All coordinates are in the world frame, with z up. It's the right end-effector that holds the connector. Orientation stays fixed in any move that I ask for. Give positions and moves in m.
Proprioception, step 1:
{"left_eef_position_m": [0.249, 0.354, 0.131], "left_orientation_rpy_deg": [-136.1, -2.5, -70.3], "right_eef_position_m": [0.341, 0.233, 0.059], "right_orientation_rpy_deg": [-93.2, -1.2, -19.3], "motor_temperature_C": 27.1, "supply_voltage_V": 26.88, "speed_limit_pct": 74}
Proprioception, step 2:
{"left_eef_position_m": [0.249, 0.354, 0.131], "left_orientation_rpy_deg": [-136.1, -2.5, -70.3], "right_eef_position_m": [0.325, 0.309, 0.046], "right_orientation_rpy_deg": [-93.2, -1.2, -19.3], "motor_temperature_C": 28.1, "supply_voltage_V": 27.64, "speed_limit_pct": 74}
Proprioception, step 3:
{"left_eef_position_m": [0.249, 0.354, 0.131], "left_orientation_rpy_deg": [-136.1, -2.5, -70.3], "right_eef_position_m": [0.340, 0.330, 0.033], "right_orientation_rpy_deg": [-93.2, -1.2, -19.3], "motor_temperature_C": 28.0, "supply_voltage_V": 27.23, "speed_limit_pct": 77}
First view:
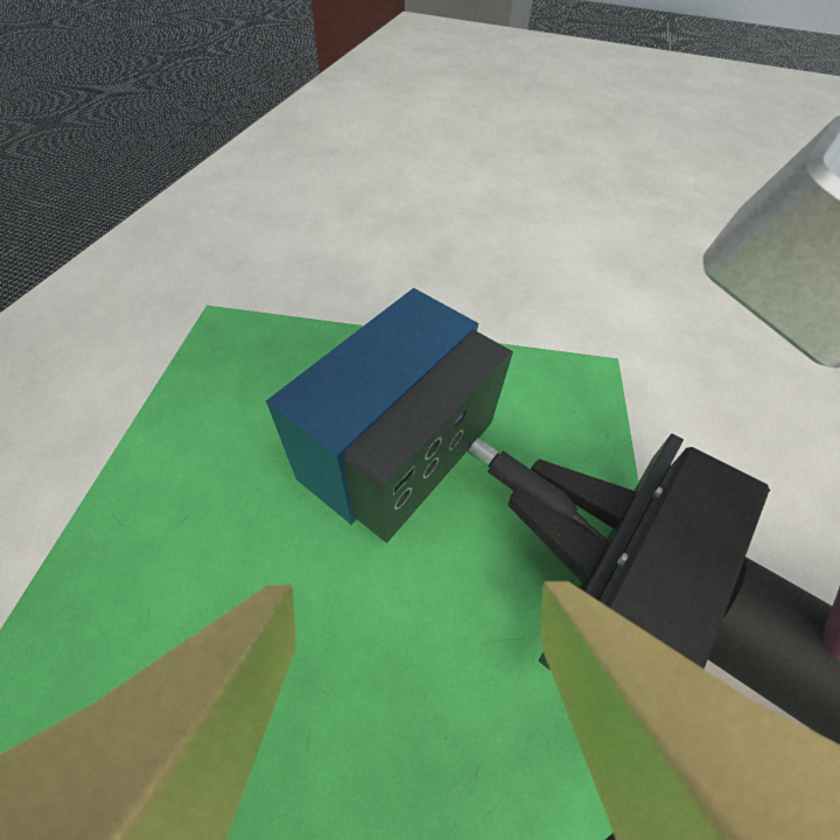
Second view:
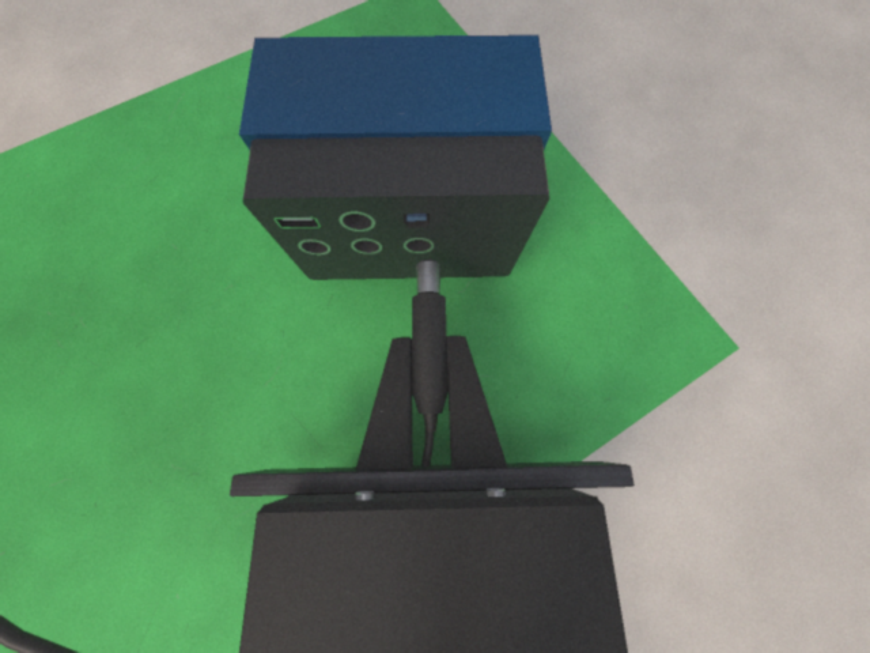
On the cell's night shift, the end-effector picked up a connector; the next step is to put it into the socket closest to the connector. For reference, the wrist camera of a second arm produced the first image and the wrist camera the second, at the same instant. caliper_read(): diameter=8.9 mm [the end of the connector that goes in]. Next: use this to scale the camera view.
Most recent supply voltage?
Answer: 27.23 V
